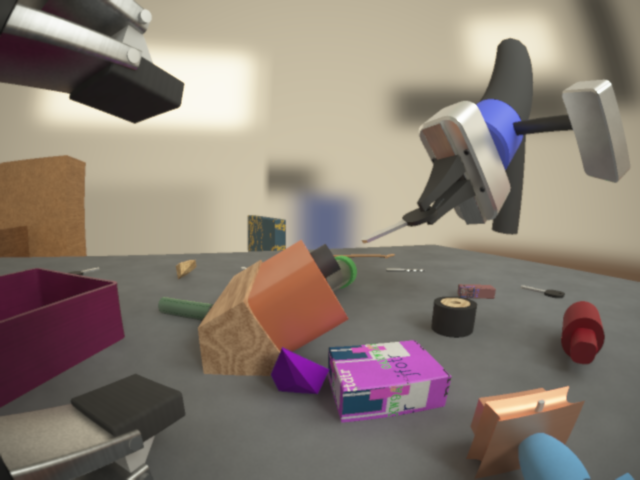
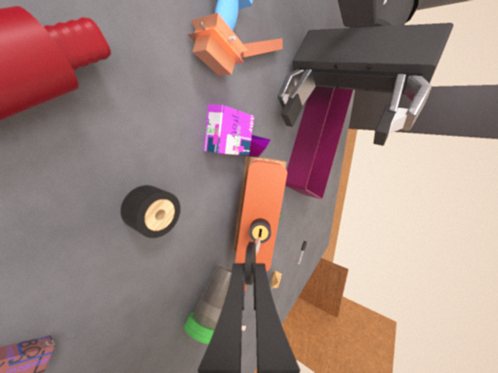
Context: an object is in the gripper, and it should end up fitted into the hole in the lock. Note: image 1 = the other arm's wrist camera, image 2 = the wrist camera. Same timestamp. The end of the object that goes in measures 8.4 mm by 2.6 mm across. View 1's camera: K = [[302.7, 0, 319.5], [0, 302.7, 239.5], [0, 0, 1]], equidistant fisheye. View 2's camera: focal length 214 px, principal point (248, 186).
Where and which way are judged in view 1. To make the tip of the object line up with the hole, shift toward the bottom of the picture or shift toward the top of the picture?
Up

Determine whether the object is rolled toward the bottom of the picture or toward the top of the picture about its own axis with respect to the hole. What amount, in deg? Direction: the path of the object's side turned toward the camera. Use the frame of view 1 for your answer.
Hard to tell from this view: somewhere between 10.0 degrees up and 18.0 degrees down. A closer look or another angle would help.

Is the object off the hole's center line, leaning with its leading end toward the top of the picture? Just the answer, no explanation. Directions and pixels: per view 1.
Yes

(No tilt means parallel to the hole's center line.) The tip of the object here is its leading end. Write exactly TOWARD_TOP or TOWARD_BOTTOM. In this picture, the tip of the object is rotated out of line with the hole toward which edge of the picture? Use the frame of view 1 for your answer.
TOWARD_TOP

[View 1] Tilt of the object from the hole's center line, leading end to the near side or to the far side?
Far side

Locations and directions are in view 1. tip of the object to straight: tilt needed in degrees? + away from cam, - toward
-5.7°

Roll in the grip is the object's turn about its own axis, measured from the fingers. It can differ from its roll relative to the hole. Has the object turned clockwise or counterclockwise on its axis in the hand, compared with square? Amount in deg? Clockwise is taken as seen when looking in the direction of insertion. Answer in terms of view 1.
Unclear from this view: somewhere between 8.0 degrees clockwise and 19.0 degrees counterclockwise. A closer look or another angle would help.

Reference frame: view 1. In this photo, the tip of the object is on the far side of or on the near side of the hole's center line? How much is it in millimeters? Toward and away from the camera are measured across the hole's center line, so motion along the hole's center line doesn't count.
1.0 mm to the near side
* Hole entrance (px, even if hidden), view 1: (333, 256)
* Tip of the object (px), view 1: (362, 241)
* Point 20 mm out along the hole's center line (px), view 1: (357, 241)
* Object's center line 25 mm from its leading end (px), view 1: (394, 226)
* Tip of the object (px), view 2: (258, 241)
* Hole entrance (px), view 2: (260, 233)
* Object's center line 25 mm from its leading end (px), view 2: (254, 251)
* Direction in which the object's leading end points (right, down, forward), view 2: [0.16, -0.03, 0.99]
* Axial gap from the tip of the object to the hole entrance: 22.4 mm
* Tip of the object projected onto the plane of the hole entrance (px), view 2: (259, 231)
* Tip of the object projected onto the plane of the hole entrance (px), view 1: (334, 258)

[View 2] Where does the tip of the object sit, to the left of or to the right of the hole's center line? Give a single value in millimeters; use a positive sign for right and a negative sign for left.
-1.1

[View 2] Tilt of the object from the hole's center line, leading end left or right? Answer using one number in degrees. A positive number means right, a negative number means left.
5.6

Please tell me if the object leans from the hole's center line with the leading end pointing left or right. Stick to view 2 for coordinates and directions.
Right
